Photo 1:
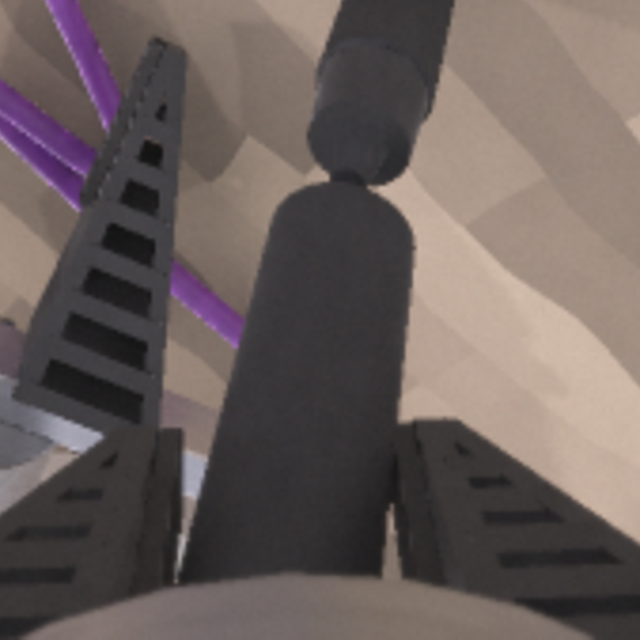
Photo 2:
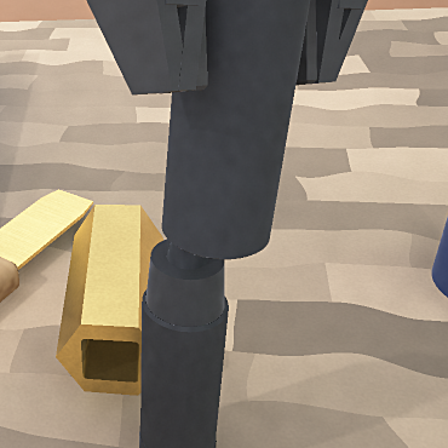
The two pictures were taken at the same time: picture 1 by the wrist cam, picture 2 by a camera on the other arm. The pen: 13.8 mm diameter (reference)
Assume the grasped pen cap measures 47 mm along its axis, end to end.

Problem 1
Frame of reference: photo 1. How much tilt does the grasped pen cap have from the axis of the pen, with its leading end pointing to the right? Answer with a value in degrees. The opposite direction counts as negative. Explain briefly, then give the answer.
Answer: Leading end at (342, 240)
30 mm back along its center line: (296, 490)
If it were straight, that would be at (274, 490)
The difference has a component of 21.0 px to the right
At about 11.42 px/mm, that's 21.0 / 11.42 = 1.8 mm
Its tail end leans asin(1.8 / 30) = 3° that way, so its leading end points to the left
Answer: -3
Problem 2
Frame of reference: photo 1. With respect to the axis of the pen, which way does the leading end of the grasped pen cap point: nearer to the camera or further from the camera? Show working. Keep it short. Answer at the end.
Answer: Leading end at (342, 240)
30 mm back along its center line: (296, 490)
If it were straight, that would be at (274, 490)
The difference has a component of 6.7 px nearer to the camera
At about 7.65 px/mm, that's 6.7 / 7.65 = 0.9 mm
Its tail end leans asin(0.9 / 30) = 2° that way, so its leading end points further from the camera
Answer: further
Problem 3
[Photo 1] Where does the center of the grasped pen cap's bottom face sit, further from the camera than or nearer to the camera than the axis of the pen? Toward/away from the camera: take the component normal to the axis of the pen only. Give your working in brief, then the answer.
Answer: Photo 1: leading end at (342, 240), pen at (347, 183)
Photo 2: leading end at (214, 231), pen at (188, 226)
Let g be the gap along the axis, d the offset away from photo 1's camera, and s the offset to the right in photo 1
s ≈ 1.1 mm
In photo 1 it looks 5.8 mm out along the axis: 0.68 g + 0.73 d = 5.8
In photo 2 it looks -0.5 mm out along the axis: 0.82 g - 0.48 d + 0.31 s = -0.5
Solving: g = 2.3 mm, d = 5.8 mm
Answer: further
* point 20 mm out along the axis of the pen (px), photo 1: (307, 328)
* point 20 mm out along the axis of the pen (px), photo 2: (194, 120)
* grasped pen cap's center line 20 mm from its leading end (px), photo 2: (228, 116)
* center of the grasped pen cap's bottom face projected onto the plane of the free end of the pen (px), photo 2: (213, 242)
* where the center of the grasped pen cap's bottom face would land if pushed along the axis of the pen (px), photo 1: (346, 224)
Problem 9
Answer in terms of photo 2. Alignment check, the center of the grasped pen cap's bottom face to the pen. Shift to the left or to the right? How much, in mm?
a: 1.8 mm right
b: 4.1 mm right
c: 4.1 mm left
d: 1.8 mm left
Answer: c
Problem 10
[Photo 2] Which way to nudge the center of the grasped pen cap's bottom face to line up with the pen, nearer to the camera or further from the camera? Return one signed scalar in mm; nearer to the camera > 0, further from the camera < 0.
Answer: -4.2
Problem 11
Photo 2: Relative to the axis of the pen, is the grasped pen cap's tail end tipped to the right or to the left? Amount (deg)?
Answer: 2 degrees right
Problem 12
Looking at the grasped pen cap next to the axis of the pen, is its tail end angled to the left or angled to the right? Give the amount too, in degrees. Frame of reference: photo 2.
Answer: 2 degrees right
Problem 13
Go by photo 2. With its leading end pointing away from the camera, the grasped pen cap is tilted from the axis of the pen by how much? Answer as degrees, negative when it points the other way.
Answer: -3
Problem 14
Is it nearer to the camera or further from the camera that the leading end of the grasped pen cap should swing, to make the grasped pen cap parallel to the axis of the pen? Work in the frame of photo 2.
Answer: further
